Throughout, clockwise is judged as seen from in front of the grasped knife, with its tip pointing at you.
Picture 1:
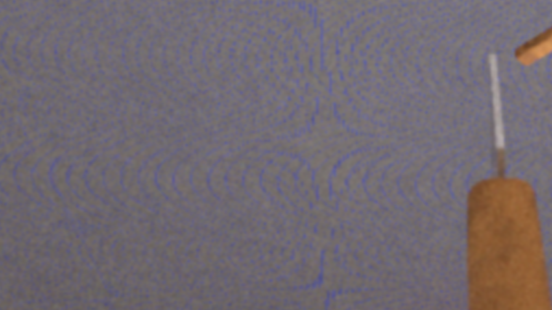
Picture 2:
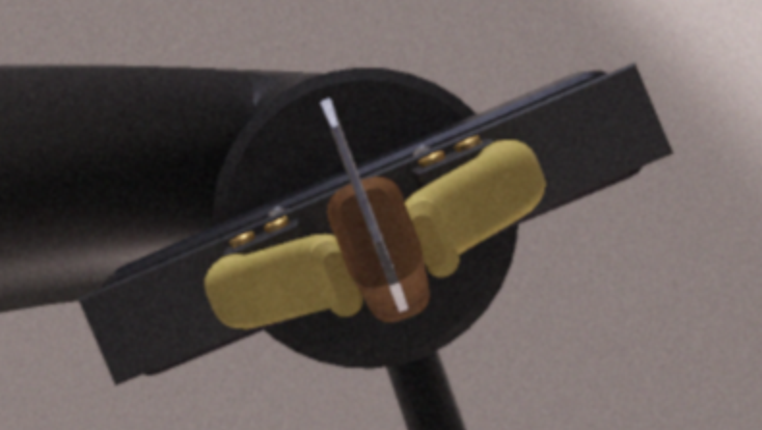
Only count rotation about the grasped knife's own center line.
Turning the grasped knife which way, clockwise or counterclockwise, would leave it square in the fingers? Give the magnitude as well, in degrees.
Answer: Counterclockwise, 3°
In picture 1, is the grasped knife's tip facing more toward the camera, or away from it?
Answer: Away
